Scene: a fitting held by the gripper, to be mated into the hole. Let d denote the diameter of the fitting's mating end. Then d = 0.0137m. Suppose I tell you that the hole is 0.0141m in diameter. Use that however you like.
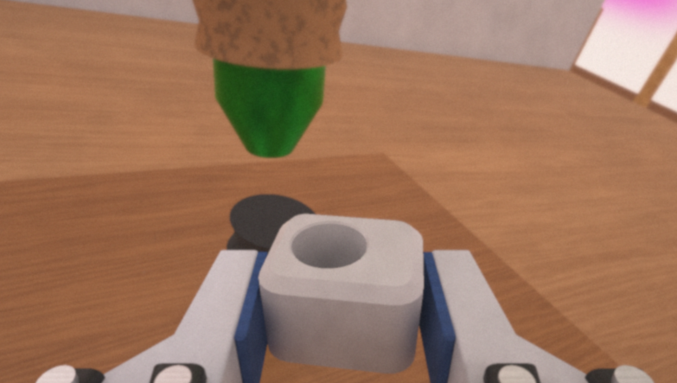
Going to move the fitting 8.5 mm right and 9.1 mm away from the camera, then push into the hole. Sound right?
Not yet. Swing the fitting's back end 6° left, pivoting on its leading end. Then make that move, and push it straight in.
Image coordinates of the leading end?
[269, 147]
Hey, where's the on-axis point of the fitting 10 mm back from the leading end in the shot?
[270, 74]
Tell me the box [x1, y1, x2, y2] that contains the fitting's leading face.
[245, 137, 293, 158]
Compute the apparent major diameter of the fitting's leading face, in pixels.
48
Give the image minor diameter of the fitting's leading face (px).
20
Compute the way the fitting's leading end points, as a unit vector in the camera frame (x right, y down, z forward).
[-0.10, 0.84, 0.54]
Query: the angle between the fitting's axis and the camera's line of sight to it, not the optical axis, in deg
65
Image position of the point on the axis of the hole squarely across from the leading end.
[326, 121]
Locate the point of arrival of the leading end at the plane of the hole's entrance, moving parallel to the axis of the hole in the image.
[282, 278]
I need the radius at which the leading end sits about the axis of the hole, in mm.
12.5
